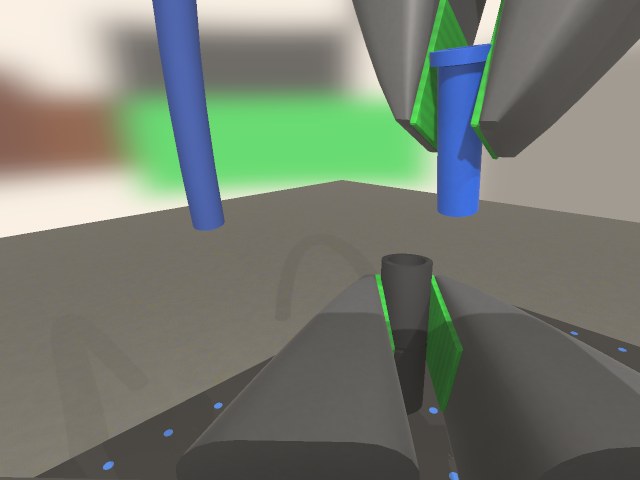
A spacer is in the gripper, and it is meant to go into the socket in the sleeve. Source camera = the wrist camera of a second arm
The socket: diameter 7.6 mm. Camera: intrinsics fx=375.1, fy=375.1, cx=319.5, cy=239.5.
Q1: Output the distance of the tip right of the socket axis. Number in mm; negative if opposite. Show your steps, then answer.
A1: Tip at [457, 208], socket at [406, 260]
Gap along the axis ≈ 11.1 mm
Pushed straight in, it lands at [452, 266]
Its miss has a component of 45.8 px right
Scale that way ≈ 5.28 px/mm
Offset = 45.8 / 5.28 = 8.7 mm
So: +8.7
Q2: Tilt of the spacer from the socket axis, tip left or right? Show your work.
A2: Tip at [457, 208]
20 mm back along its center line: [461, 94]
If it were straight, that would be at [467, 94]
The difference has a component of 8.0 px left
At about 6.38 px/mm, that's 8.0 / 6.38 = 1.3 mm
Its rear end leans asin(1.3 / 20) = 4° that way, so its tip points right
So: right
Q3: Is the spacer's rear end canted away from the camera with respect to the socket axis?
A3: no
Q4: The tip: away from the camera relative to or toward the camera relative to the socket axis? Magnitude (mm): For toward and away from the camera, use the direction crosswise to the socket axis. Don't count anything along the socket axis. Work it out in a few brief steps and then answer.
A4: Tip at [457, 208], socket at [406, 260]
Gap along the axis ≈ 11.1 mm
Pushed straight in, it lands at [452, 266]
Its miss has a component of 2.7 px toward the camera
Scale that way ≈ 1.4 px/mm
Offset = 2.7 / 1.4 = 1.9 mm
So: toward, 1.9 mm
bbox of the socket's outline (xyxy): [388, 255, 426, 265]
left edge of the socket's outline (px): [388, 258]
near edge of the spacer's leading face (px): [458, 216]
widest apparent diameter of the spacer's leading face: 41 px
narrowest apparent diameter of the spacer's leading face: 15 px
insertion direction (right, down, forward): [0.00, 0.97, 0.23]
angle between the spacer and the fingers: 33°
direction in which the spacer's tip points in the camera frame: [0.13, 0.89, 0.44]
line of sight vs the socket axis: 74°
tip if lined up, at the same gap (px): [410, 205]
